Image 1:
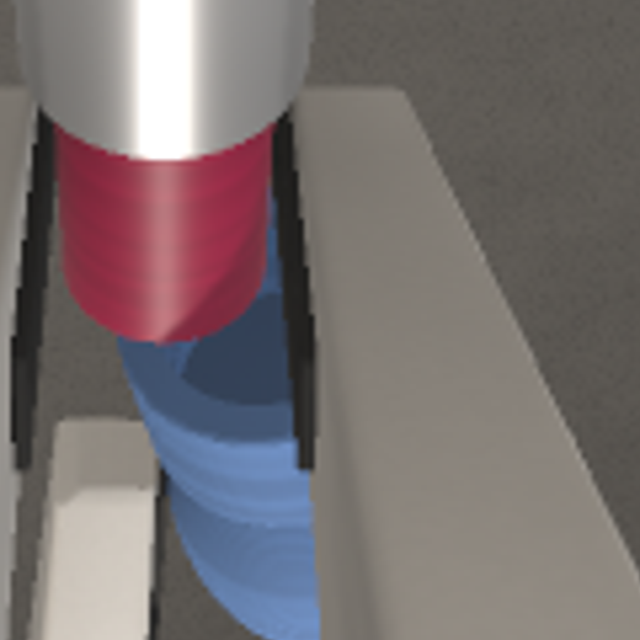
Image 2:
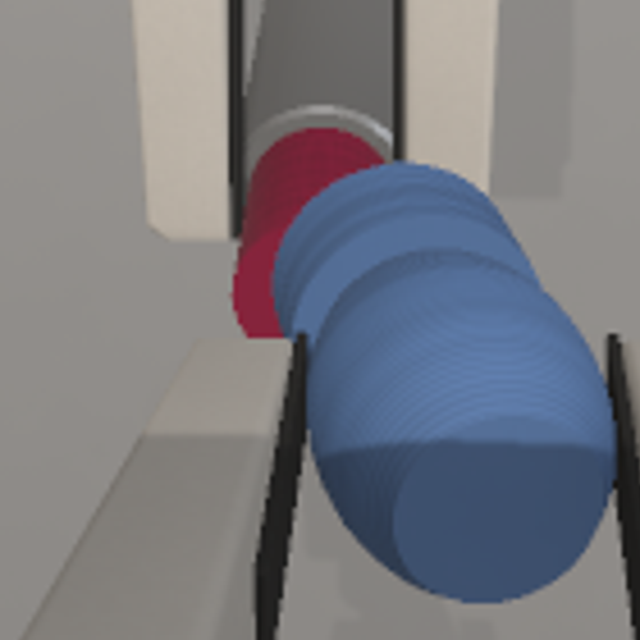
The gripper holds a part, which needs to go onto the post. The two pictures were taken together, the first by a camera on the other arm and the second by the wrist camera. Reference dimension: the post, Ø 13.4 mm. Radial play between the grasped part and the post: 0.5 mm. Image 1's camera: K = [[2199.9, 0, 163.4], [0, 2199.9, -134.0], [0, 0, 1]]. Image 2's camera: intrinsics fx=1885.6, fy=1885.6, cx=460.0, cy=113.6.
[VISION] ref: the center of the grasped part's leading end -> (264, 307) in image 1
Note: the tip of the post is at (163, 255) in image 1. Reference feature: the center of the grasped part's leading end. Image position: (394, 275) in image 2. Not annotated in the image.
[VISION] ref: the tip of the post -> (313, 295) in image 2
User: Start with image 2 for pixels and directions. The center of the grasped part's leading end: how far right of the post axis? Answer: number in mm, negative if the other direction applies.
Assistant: 6

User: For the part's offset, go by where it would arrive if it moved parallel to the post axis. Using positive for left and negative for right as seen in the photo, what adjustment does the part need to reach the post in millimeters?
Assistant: +6 mm

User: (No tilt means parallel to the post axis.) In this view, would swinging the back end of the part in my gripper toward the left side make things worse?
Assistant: No

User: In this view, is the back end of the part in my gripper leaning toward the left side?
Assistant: No

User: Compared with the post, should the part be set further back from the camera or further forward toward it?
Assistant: Further back

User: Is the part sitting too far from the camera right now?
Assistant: No
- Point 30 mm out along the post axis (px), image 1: (163, 489)
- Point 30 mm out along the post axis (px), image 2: (298, 497)
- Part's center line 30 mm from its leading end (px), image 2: (481, 471)
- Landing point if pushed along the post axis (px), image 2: (393, 265)
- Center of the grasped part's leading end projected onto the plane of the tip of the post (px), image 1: (265, 290)

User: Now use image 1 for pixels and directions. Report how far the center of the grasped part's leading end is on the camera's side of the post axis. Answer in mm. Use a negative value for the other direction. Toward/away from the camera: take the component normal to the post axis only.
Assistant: 2

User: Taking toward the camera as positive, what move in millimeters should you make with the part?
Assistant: -2 mm
